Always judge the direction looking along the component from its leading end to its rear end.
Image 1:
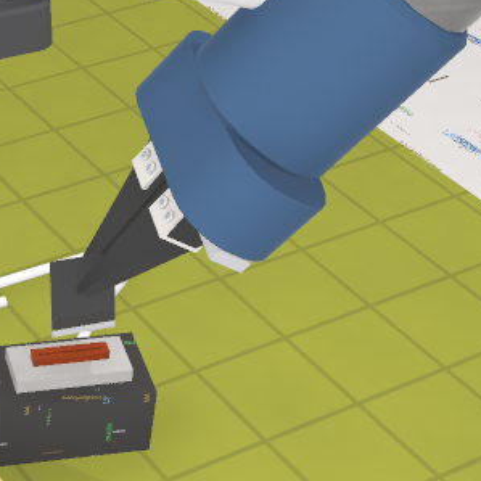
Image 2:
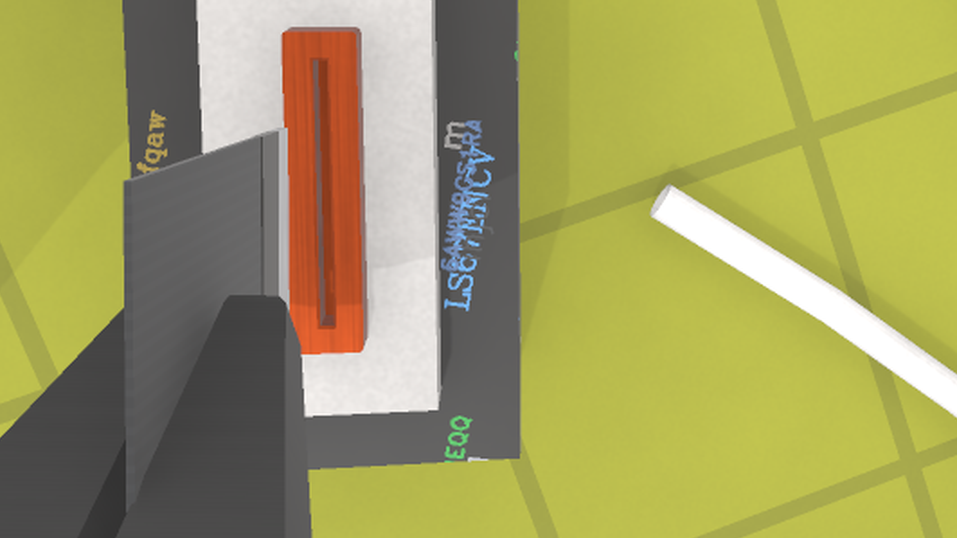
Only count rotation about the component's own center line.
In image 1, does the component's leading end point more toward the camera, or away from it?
Away
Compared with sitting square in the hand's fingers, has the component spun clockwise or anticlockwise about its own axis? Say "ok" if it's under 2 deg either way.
ok
